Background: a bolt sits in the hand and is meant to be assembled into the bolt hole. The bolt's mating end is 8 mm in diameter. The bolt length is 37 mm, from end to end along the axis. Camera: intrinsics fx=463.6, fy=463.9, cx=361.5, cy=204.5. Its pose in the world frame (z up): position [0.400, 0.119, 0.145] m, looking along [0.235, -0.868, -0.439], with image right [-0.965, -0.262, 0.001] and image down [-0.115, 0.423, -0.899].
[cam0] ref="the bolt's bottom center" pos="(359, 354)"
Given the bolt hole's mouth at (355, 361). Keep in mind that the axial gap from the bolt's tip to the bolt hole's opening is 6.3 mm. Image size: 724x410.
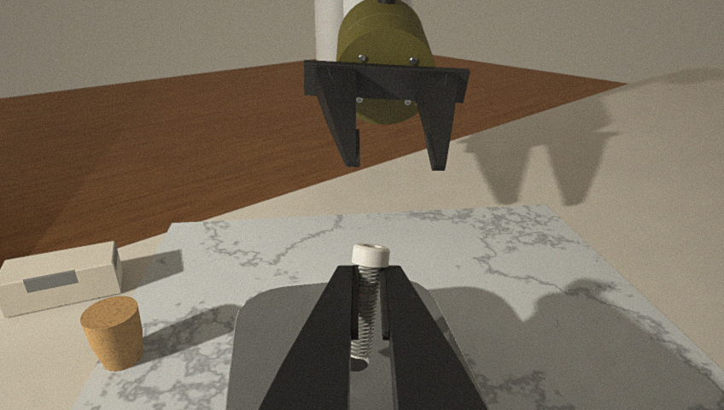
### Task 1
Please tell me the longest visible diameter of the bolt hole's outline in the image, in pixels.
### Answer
26 px

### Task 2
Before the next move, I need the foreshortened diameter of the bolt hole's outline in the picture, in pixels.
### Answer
19 px

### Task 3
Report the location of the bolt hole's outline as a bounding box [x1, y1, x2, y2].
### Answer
[342, 352, 368, 371]

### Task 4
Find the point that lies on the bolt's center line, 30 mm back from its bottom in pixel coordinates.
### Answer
(369, 267)

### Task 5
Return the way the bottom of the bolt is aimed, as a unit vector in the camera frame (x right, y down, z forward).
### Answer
[-0.12, 0.99, 0.04]

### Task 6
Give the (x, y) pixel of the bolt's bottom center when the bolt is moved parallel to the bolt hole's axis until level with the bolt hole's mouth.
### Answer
(359, 368)

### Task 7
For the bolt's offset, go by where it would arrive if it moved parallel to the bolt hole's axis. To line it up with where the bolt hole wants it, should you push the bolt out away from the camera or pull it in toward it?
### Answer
Push out

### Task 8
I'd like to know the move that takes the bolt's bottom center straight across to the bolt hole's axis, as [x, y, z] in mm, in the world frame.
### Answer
[1.9, -2.7, 0.0]

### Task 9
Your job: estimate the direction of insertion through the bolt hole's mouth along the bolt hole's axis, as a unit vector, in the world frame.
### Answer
[0.00, 0.00, -1.00]

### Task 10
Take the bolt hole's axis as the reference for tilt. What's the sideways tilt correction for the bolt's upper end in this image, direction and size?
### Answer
Left, 7°

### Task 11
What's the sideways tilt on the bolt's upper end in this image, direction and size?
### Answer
Right, 7°

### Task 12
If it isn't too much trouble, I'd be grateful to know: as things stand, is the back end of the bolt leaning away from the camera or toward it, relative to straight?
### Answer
Away

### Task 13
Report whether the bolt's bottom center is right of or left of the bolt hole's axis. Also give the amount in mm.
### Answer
Right, 1.1 mm

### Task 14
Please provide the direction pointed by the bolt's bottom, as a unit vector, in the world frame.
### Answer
[0.01, 0.41, -0.91]

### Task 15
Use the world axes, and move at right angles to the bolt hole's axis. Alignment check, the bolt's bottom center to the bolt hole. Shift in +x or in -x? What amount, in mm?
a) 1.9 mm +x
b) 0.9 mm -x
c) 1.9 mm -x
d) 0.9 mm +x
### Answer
a

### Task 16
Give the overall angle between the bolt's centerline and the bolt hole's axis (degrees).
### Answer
24°
